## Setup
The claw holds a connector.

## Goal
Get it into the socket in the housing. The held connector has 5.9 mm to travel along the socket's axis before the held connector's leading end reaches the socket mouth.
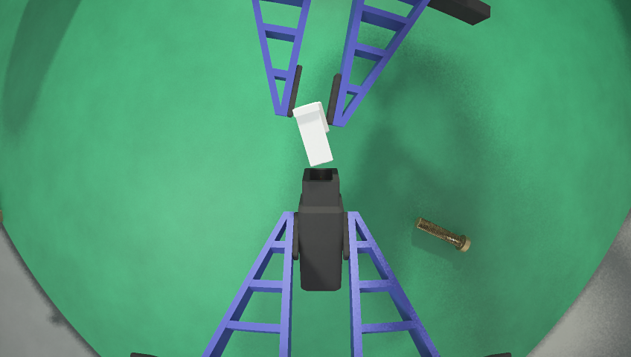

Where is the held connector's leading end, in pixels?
(321,159)

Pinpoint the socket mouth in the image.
(320,174)

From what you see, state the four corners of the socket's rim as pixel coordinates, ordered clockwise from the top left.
(310,169), (331,169), (333,179), (308,179)

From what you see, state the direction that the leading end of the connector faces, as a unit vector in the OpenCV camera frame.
[0.28, 0.92, 0.27]

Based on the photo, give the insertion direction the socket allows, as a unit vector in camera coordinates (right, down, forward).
[0.00, 0.96, 0.27]

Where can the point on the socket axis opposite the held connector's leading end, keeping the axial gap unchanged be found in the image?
(320,156)

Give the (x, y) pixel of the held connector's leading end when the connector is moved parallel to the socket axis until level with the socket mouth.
(321,178)

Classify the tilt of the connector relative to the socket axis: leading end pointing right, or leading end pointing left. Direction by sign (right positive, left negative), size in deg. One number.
+16

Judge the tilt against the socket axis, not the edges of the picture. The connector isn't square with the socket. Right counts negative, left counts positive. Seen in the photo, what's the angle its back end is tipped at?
16°

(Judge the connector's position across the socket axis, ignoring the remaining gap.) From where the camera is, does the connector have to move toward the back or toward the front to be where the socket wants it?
back

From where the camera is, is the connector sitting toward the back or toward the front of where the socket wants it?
front

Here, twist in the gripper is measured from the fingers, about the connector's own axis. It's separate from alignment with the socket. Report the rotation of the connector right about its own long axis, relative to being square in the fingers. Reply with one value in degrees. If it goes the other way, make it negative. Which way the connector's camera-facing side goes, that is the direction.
-4

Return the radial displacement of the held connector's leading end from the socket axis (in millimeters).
4.2

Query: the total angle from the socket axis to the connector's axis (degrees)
16
